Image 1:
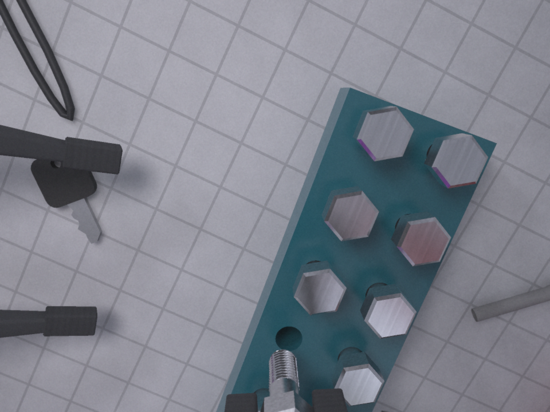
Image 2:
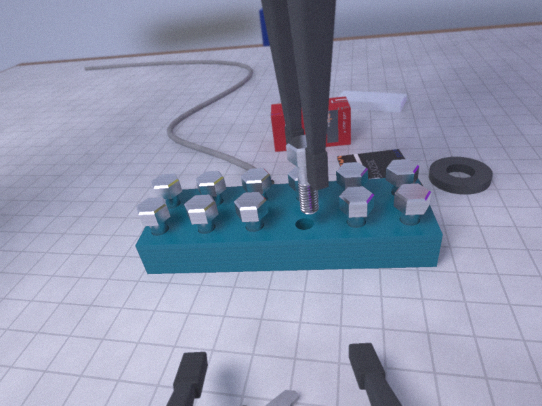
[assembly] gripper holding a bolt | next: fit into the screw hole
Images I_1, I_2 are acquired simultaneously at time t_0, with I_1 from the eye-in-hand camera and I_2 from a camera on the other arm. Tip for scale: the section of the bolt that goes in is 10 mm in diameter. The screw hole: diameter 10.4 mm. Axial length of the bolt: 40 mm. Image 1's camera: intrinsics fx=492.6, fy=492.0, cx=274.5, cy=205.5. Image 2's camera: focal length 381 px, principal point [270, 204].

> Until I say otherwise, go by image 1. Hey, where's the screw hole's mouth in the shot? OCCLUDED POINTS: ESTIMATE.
[288, 338]
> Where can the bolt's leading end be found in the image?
[282, 360]
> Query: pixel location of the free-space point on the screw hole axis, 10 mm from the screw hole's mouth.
[290, 352]
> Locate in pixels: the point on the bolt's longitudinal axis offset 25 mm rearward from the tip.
[284, 403]
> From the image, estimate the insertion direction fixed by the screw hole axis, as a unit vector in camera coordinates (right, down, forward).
[-0.01, -0.23, 0.97]
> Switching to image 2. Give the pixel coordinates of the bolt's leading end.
[309, 209]
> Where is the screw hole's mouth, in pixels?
[304, 223]
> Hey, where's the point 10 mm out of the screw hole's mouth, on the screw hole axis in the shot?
[303, 209]
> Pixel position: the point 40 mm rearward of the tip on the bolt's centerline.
[304, 141]
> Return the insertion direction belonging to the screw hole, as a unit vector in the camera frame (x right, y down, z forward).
[0.12, 0.81, 0.58]
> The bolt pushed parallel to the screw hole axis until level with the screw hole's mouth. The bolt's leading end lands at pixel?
[310, 225]
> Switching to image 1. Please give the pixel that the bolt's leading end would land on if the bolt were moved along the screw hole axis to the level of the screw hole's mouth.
[281, 345]
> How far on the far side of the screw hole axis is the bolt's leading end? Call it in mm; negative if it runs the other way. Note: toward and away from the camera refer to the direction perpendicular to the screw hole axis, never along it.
2.5
